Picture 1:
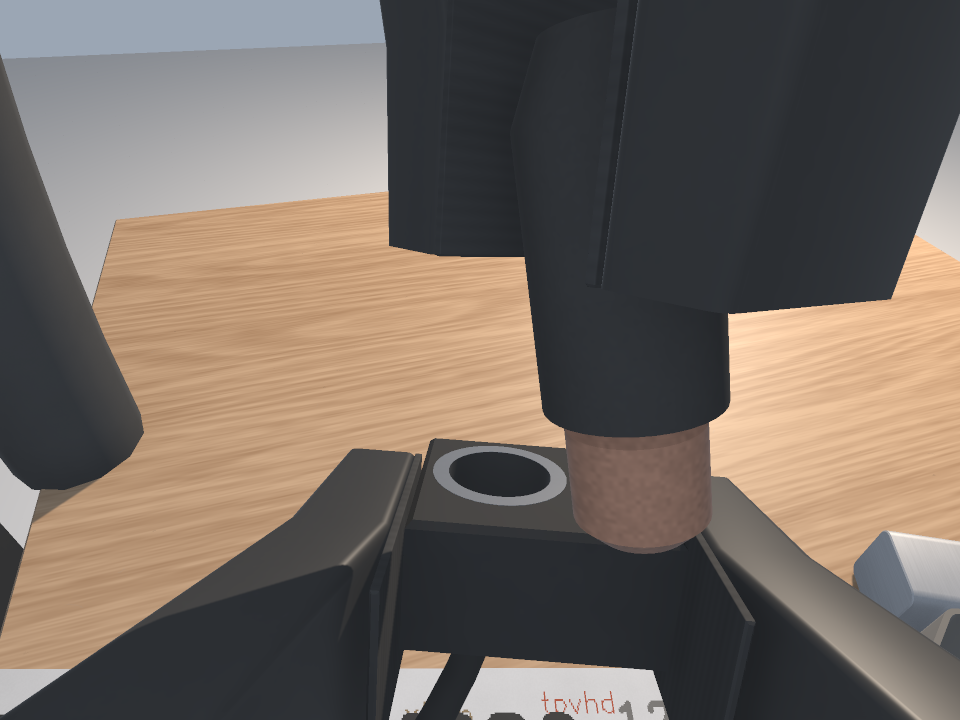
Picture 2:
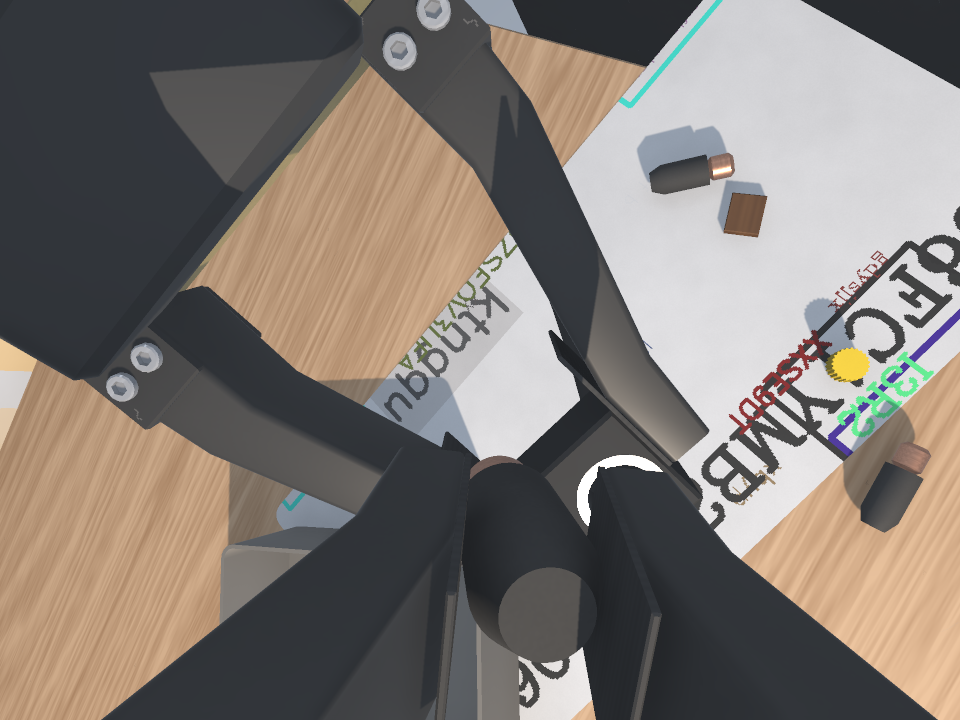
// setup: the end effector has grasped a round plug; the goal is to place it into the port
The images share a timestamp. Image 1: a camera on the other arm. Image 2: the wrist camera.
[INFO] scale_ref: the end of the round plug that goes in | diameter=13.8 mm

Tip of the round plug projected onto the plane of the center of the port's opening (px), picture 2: (497, 475)
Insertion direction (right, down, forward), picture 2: [0.03, -0.26, 0.97]
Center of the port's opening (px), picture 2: (623, 497)
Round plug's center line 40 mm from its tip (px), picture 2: (536, 586)
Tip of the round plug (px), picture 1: (641, 526)
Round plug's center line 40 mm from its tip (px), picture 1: (611, 118)
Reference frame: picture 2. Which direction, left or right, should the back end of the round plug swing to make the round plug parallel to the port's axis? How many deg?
Left, 9 deg
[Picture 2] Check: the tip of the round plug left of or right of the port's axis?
Left
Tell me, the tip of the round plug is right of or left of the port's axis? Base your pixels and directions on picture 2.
Left
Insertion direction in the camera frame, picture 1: [-0.07, 0.96, 0.25]
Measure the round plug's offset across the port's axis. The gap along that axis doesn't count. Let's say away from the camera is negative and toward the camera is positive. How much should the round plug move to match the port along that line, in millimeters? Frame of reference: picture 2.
-10.1 mm
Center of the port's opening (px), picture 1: (499, 472)
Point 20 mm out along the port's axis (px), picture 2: (647, 554)
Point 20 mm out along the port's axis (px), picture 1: (511, 335)
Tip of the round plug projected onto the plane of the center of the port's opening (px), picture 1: (634, 571)
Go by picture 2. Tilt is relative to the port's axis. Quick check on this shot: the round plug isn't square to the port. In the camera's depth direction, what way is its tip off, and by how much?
Away from the camera, 8°
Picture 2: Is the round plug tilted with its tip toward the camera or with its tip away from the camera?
It's tilted 8° with its tip away from the camera.
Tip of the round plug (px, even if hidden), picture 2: (497, 487)
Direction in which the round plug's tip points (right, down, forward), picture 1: [0.14, 0.95, 0.27]
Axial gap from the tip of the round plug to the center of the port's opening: 5.4 mm
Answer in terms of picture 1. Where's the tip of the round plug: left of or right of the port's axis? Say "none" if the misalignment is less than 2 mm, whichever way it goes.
Right
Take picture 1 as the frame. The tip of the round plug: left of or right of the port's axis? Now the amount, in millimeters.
Right, 17.5 mm
